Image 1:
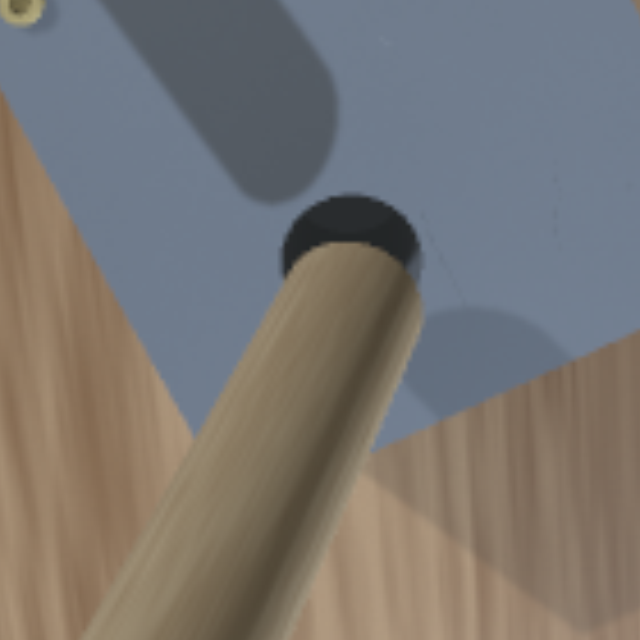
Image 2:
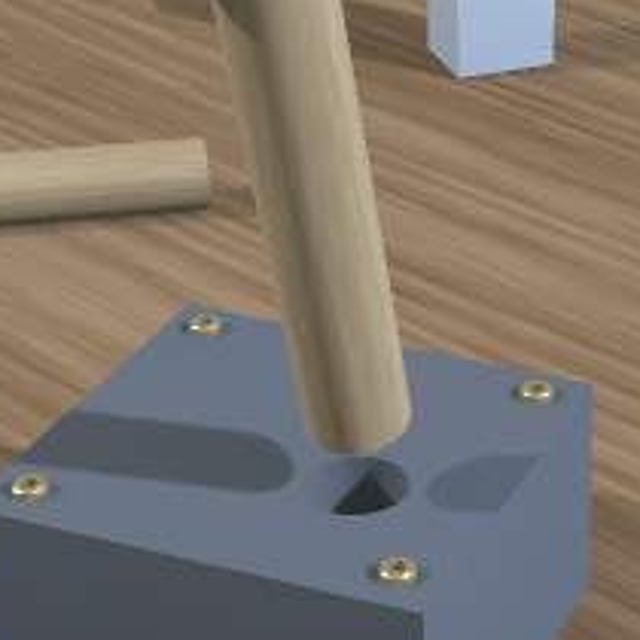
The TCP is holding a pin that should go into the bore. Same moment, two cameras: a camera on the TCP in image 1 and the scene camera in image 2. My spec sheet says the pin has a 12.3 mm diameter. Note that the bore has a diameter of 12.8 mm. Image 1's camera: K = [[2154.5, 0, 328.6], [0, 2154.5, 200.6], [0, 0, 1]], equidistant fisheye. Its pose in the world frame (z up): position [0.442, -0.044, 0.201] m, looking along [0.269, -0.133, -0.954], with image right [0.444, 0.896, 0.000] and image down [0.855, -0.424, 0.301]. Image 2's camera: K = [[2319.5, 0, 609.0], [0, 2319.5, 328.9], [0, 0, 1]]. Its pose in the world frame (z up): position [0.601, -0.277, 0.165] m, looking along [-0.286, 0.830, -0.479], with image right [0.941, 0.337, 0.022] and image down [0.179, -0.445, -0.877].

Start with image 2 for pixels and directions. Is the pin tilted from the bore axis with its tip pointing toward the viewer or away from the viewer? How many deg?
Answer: 13° away
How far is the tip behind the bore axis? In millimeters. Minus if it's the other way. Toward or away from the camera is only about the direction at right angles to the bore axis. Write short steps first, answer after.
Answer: Image 2: tip at (357, 416), bore at (356, 485)
Image 1: tip at (352, 307), bore at (351, 262)
Let g be the gap along the axis, d the offset away from image 2's camera, and s the offset to the right in image 2
s ≈ 0.5 mm
In image 2 it looks 7.8 mm out along the axis: 0.84 g + 0.54 d = 7.8
In image 1 it looks 3.9 mm out along the axis: 0.33 g - 0.73 d + 0.6 s = 3.9
Solving: g = 9.7 mm, d = -0.6 mm
Answer: -0.6
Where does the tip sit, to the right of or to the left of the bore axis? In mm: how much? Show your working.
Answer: Tip at (357, 416), bore at (356, 485)
Gap along the axis ≈ 9.7 mm
Pushed straight in, it lands at (360, 487)
Its miss has a component of 4.0 px to the right
Scale that way ≈ 8.61 px/mm
Offset = 4.0 / 8.61 = 0.5 mm
Answer: 0.5 mm right
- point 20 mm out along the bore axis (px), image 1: (353, 342)
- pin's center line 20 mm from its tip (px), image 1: (296, 420)
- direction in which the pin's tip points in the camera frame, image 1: [0.23, -0.40, 0.89]
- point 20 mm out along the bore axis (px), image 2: (350, 335)
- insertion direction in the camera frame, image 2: [-0.02, 0.88, 0.48]
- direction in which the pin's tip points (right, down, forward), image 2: [0.07, 0.74, 0.67]
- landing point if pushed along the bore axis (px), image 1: (351, 269)
